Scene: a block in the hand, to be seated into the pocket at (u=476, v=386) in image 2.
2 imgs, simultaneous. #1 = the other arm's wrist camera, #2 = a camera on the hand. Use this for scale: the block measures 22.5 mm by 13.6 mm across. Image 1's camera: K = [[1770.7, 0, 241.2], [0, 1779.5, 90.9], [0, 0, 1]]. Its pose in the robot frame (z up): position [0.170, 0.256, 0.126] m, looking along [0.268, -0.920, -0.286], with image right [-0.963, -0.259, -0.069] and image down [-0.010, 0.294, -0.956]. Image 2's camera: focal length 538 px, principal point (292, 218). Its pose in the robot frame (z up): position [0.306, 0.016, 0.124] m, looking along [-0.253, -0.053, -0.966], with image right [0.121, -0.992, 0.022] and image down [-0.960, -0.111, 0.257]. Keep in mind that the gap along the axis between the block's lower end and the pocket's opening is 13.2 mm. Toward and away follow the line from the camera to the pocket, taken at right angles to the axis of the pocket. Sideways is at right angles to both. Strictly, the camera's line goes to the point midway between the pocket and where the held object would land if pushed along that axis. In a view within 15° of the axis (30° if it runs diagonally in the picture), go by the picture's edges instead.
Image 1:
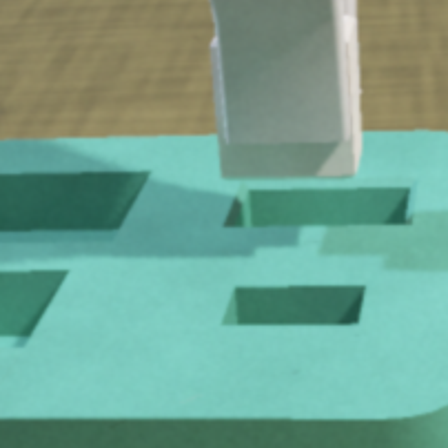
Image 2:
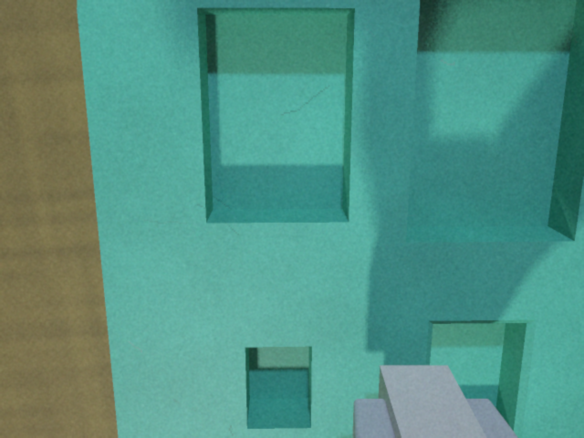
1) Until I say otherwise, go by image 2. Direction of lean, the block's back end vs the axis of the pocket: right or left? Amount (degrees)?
Left, 1.1 degrees

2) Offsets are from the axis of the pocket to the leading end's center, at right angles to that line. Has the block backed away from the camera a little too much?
No

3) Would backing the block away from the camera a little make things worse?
No

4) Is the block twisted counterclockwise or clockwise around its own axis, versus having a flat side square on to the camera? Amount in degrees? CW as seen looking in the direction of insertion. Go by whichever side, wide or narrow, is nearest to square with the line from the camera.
Clockwise, 19.9 degrees

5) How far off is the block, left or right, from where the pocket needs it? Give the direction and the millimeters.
15.5 mm left

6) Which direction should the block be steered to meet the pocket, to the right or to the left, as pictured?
It should be steered to the right.

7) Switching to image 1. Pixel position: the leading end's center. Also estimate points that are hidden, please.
(292, 167)

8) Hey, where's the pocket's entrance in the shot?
(323, 201)

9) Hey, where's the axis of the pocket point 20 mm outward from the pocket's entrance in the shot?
(316, 95)

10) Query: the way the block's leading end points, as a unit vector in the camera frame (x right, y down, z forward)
[0.07, 0.95, 0.31]

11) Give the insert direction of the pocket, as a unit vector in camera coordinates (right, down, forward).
[0.07, 0.96, 0.29]

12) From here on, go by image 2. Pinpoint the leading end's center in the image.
(409, 411)

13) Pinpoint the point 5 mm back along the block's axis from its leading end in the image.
(414, 426)

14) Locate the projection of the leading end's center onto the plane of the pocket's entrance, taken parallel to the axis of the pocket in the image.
(396, 377)

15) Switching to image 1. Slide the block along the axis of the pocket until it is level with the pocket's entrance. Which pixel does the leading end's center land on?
(297, 240)

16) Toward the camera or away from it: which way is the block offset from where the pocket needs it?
Toward

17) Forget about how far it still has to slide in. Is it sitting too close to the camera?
Yes
